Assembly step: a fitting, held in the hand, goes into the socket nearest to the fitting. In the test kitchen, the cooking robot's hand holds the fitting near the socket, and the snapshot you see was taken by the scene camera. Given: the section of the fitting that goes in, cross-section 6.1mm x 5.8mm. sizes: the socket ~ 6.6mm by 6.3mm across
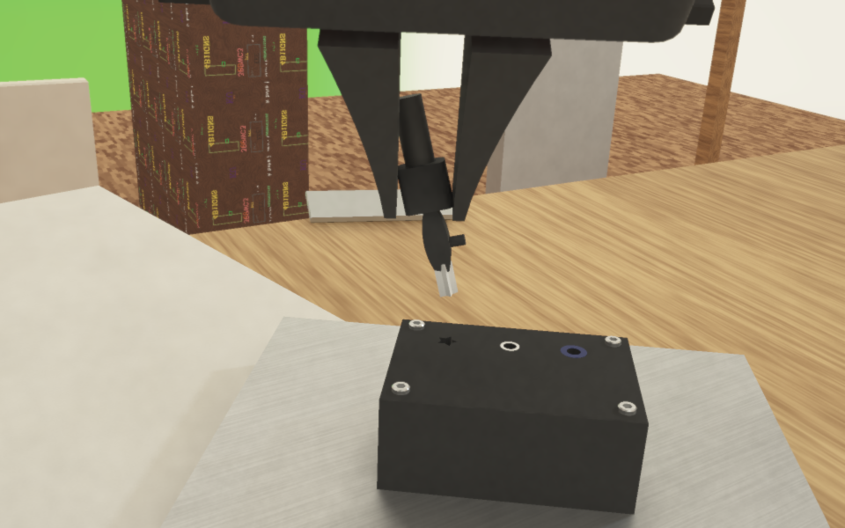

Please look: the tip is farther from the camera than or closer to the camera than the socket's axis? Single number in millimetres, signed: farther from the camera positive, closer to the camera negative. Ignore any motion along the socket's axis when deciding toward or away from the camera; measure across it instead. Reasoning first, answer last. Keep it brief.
Tip at x=448, y=293, socket at x=446, y=340
Gap along the axis ≈ 14.0 mm
Pushed straight in, it lands at x=446, y=332
Its miss has a component of 8.5 px farther from the camera
Scale that way ≈ 1.4 px/mm
Offset = 8.5 / 1.4 = 6.1 mm
=> 6.1
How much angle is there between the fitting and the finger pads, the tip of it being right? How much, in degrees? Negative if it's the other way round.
14
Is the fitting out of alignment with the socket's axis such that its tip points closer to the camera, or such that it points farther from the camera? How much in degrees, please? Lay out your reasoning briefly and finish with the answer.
If it were straight, the fitting would be seen about 66° from end-on
It's seen about 68° from end-on
Its rear end leans 68 - 66 = 2° farther from the camera, so its tip points closer to the camera
=> 2° closer
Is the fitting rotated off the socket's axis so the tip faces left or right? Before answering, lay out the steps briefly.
Tip at x=448, y=293
50 mm back along its center line: x=416, y=144
If it were straight, that would be at x=456, y=142
The difference has a component of 40.7 px left
At about 3.3 px/mm, that's 40.7 / 3.3 = 12.3 mm
Its rear end leans asin(12.3 / 50) = 14° that way, so its tip points right
=> right
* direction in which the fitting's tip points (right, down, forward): [0.20, 0.92, 0.33]
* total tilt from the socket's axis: 14°
